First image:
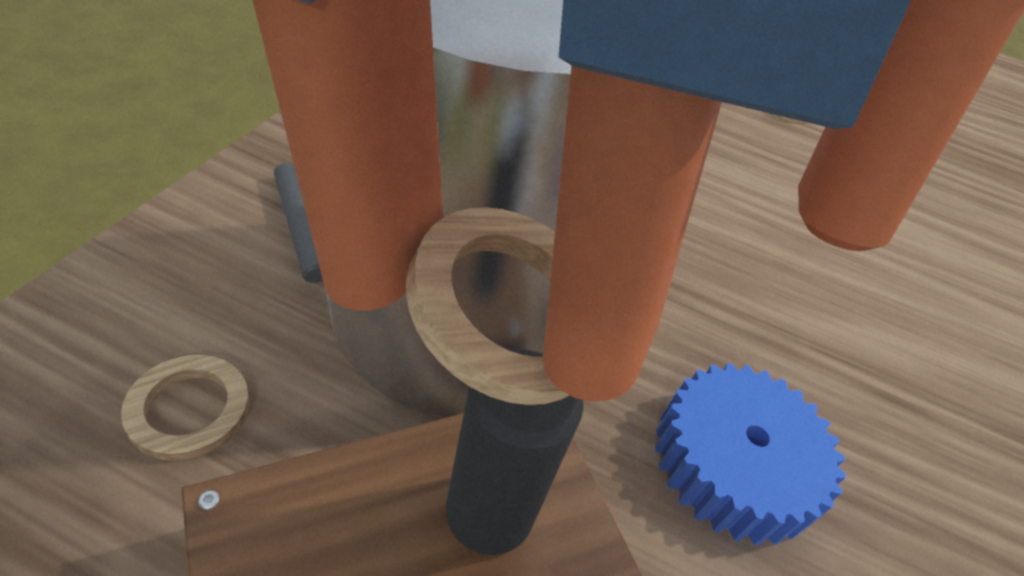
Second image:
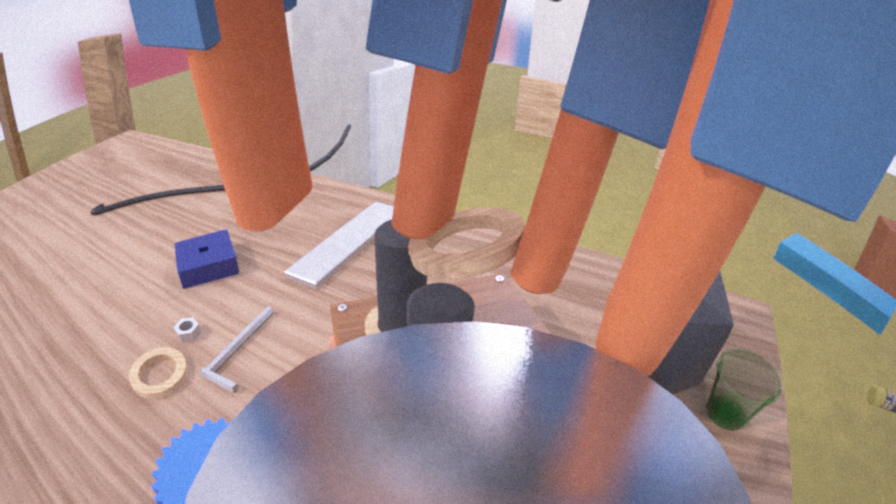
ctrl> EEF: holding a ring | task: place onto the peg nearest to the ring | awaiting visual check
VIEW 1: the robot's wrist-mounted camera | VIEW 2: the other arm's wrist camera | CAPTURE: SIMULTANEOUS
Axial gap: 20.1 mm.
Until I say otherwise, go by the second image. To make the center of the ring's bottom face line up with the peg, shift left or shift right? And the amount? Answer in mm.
6.9 mm left
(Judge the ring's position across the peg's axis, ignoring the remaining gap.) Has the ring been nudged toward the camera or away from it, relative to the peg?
Toward it
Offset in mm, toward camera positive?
0.9 mm
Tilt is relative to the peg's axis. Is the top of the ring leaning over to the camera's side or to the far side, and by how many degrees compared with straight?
To the far side, 3.9 degrees.
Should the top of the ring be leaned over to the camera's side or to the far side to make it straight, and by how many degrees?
To the camera's side, 3.9 degrees.
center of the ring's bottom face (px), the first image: [507, 307]
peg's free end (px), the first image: [528, 389]
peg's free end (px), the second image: [441, 299]
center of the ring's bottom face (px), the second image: [468, 246]
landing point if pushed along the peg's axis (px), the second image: [463, 302]
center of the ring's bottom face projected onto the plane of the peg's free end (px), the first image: [490, 381]
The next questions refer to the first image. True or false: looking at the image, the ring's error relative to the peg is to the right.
False
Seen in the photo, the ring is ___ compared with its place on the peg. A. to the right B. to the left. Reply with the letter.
B
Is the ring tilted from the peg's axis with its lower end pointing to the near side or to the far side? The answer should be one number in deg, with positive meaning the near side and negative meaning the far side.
-0.5
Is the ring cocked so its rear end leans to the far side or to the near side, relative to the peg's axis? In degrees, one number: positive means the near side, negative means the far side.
+0.5
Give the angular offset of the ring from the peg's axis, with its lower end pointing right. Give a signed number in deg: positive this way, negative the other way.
-16.8
